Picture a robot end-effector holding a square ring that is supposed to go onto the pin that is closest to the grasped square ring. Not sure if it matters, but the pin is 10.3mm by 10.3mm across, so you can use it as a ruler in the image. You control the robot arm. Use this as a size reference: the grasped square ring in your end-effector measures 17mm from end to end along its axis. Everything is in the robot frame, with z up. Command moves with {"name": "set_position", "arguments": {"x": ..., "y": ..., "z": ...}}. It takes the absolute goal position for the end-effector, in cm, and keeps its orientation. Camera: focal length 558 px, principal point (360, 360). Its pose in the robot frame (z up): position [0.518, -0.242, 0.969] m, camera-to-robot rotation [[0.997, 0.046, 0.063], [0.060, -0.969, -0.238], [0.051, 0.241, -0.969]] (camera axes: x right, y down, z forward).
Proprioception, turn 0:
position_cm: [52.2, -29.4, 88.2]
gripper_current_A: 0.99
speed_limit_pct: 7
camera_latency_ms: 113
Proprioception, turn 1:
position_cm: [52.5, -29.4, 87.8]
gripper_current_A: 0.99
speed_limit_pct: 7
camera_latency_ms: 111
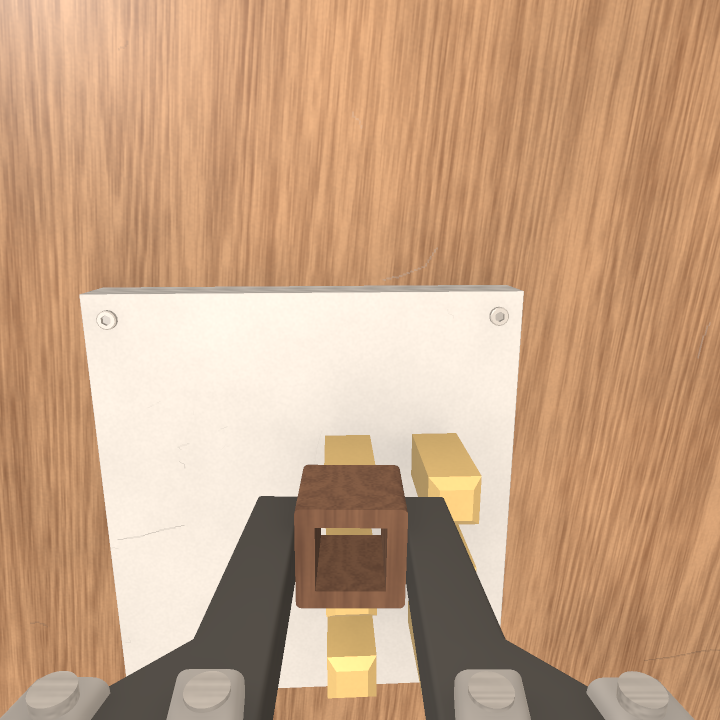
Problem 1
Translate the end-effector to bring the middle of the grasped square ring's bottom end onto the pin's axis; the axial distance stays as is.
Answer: {"name": "set_position", "arguments": {"x": 52.5, "y": -29.4, "z": 87.8}}
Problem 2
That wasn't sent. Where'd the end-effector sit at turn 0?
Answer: [52.2, -29.4, 88.2]
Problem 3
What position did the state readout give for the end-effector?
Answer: [52.5, -29.4, 87.8]
